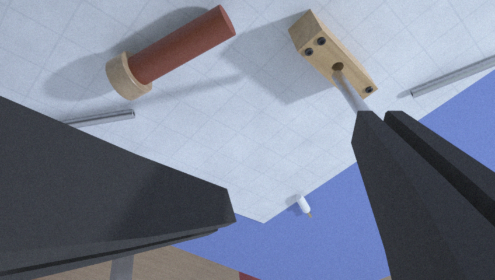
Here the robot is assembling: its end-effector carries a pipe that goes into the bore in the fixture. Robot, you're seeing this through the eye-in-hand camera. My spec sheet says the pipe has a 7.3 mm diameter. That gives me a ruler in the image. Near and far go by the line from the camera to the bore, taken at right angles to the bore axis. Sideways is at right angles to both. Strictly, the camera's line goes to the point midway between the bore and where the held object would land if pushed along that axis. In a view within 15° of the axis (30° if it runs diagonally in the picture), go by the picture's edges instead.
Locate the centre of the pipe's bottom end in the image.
(337, 75)
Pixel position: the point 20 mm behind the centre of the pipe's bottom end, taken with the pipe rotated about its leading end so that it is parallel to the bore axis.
(347, 95)
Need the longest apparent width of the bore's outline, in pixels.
13
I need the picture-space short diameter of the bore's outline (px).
9
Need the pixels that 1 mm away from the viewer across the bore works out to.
1.2
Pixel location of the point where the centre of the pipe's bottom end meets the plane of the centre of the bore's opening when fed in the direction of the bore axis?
(333, 68)
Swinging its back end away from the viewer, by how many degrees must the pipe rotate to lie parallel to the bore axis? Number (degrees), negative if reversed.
+15.2
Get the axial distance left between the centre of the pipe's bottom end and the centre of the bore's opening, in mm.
8
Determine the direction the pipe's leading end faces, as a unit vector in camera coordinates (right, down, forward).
[-0.04, -0.53, 0.85]
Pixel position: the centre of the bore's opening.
(337, 67)
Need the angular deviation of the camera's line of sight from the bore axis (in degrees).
40.8
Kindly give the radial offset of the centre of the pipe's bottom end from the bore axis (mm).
3
